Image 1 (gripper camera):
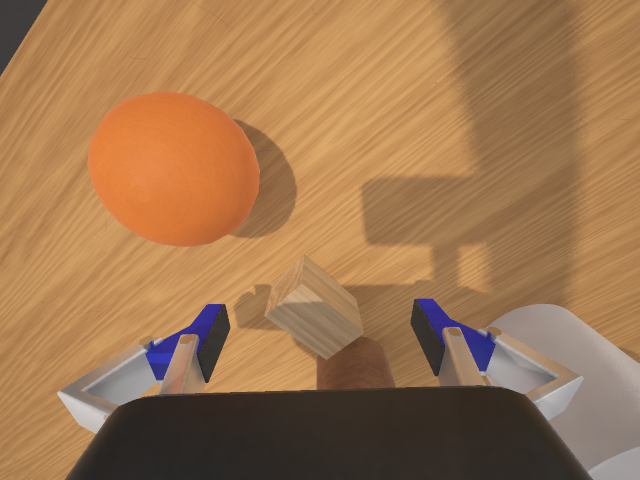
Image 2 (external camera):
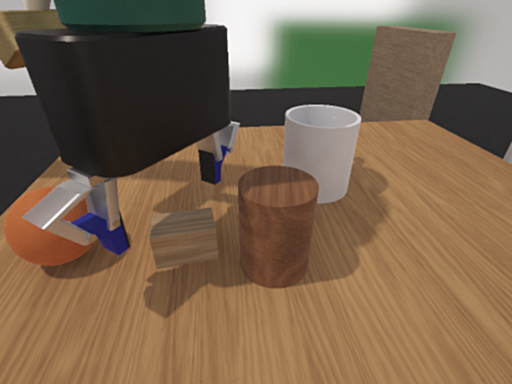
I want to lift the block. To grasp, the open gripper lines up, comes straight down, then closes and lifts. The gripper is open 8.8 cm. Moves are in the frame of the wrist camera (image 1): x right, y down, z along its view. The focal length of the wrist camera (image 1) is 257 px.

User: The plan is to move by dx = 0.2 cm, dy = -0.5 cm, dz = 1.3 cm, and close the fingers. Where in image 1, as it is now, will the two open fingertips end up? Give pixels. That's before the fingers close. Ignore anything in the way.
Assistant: (241, 299) and (407, 295)

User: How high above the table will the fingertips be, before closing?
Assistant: 2.1 cm

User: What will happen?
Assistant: It's held firmly, and lifts cleanly.
